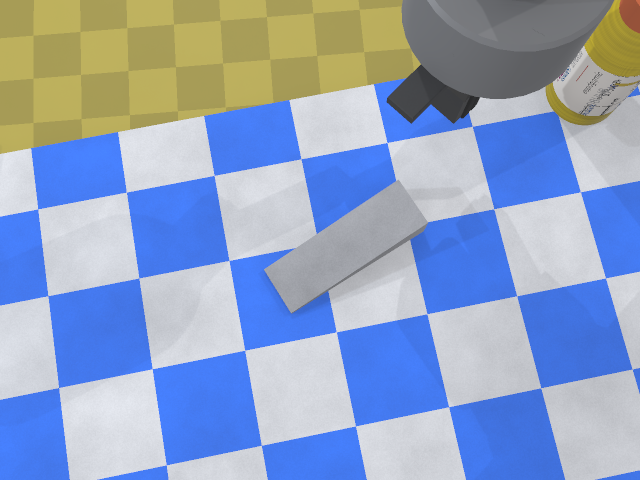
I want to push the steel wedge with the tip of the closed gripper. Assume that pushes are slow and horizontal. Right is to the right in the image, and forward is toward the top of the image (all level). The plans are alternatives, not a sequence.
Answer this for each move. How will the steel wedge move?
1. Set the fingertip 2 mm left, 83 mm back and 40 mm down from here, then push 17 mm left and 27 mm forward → It slides, and turns counterclockwise by about 15° (seen from above).
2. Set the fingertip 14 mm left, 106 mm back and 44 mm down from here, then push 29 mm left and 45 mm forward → It slides, and turns counterclockwise by about 25° (seen from above).
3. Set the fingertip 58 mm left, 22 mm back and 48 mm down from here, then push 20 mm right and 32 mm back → It slides, and turns clockwise by about 20° (seen from above).
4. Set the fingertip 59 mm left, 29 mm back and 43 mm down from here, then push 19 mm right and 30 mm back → It slides, and turns clockwise by about 20° (seen from above).
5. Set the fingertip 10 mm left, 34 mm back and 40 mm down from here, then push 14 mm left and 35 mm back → It slides, and turns clockwise by about 20° (seen from above).
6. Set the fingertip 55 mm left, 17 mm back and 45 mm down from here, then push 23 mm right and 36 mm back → It slides, and turns clockwise by about 25° (seen from above).
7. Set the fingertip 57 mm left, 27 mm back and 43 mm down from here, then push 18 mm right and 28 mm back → It slides, and turns clockwise by about 20° (seen from above).
